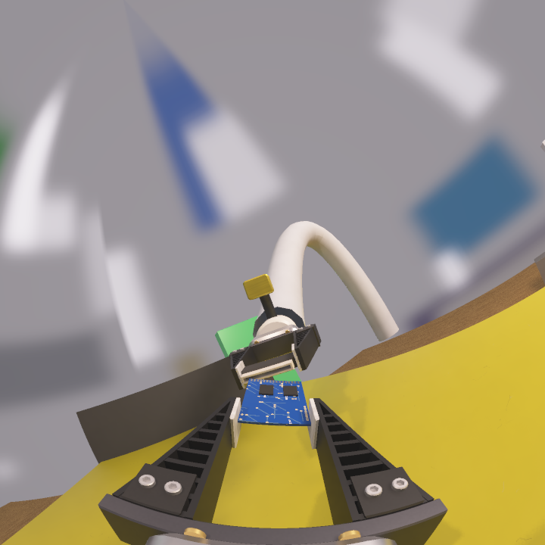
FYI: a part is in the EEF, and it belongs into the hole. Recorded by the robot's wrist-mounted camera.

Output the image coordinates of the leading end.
(275, 381)
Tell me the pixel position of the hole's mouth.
(266, 373)
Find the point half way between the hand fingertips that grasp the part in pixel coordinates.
(274, 413)
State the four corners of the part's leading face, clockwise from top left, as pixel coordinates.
(249, 378), (301, 381), (300, 383), (249, 380)
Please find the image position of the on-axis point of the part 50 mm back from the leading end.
(274, 422)
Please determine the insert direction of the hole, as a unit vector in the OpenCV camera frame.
[0.12, 0.05, 0.99]
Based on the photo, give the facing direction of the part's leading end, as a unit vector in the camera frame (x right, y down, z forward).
[0.02, 0.01, 1.00]
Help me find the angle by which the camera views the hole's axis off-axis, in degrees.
21°
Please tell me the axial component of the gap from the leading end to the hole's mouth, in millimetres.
10.8 mm
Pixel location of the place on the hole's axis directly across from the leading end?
(264, 379)
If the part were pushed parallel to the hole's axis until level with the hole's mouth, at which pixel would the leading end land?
(276, 375)
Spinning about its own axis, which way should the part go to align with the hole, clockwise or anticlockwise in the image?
It should go anticlockwise.
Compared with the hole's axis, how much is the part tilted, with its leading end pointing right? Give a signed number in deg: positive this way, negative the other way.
-6
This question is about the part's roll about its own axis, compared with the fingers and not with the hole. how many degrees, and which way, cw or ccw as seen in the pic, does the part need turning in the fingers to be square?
3° ccw
